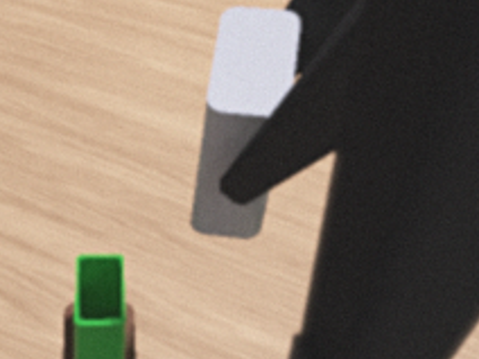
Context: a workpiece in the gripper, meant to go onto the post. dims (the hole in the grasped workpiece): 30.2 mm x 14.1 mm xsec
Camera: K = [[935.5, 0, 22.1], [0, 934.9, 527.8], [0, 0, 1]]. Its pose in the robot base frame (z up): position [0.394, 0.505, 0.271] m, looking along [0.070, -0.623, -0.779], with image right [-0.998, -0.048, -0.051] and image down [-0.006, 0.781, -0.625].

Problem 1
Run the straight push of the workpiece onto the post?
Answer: No. Tilt the workpiece's top 12° farther from the camera, pivoting on its bottom. Twist it 10° counterclockwise, as seen from its top. Shift the workpiece 29.8 mm left and 15.6 mm closer to the camera. Then guide it straight on.
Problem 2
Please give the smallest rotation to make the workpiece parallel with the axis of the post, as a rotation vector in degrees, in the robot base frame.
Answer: [12, 0, 0]
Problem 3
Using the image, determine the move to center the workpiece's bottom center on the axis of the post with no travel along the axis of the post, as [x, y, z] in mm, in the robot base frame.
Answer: [31.1, 12.8, 0.0]
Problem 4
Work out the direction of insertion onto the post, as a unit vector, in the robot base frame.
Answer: [0.00, 0.00, -1.00]
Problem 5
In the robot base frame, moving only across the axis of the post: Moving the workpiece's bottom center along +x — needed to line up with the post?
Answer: yes
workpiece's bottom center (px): (231, 187)
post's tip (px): (100, 287)
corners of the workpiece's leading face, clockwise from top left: (204, 135), (272, 142), (259, 242), (188, 234)
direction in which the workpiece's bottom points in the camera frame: [0.06, 0.45, 0.89]
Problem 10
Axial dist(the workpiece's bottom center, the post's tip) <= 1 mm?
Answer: no
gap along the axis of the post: 19.1 mm
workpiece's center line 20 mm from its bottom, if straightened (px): (242, 105)
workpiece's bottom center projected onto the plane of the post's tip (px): (222, 255)
